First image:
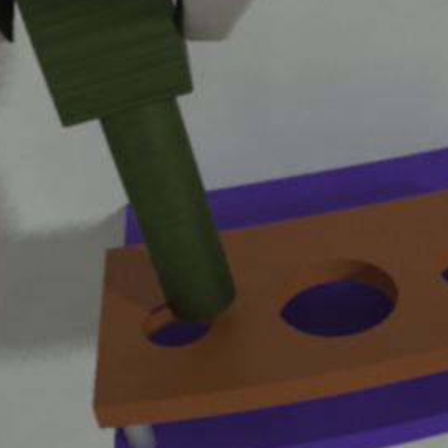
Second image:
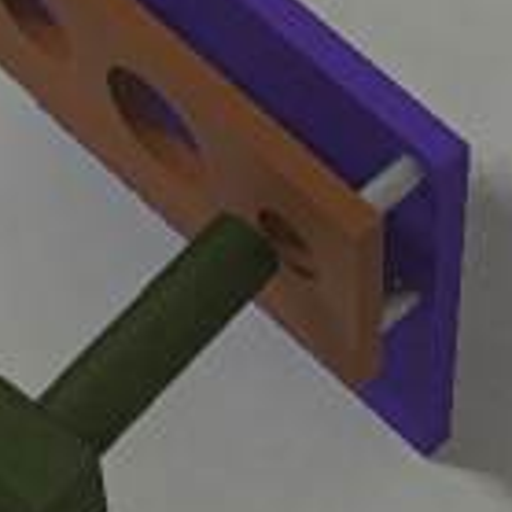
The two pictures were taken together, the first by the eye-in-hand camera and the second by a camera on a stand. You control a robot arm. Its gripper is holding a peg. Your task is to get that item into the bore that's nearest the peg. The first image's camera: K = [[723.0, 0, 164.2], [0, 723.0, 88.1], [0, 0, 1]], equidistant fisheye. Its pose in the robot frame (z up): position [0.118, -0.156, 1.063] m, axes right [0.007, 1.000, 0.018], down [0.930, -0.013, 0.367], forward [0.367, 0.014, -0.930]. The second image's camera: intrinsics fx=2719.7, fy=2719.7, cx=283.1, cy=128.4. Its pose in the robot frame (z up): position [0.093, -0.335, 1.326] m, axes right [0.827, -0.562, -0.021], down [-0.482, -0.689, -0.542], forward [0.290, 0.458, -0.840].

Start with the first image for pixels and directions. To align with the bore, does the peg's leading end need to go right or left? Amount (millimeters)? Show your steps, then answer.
Tip at (202, 297), bore at (177, 322)
Gap along the axis ≈ 3.7 mm
Pushed straight in, it lands at (205, 312)
Its miss has a component of 28.7 px right
Scale that way ≈ 5.2 px/mm
Offset = 28.7 / 5.2 = 5.5 mm
Answer: 5.5 mm left

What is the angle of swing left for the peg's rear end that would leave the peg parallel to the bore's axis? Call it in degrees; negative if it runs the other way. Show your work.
Tip at (202, 297)
50 mm back along its center line: (121, 60)
If it were straight, that would be at (156, 51)
The difference has a component of 36.3 px left
At about 6.25 px/mm, that's 36.3 / 6.25 = 5.8 mm
Its rear end leans asin(5.8 / 50) = 7° that way, so its tip points right
Answer: -7
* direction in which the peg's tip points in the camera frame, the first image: [0.28, 0.89, 0.36]
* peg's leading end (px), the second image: (247, 243)
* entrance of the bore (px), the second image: (287, 244)
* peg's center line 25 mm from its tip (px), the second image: (143, 350)
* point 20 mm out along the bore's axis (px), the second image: (194, 321)
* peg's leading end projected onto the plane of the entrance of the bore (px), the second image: (264, 229)

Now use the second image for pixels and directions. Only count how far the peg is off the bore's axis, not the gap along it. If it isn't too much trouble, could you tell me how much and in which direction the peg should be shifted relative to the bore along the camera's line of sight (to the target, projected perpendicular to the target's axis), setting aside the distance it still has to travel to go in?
3.9 mm toward the camera

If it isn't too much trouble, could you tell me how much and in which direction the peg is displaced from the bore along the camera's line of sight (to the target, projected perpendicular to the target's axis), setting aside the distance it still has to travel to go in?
3.9 mm away from the camera

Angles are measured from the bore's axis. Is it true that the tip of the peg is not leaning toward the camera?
Yes
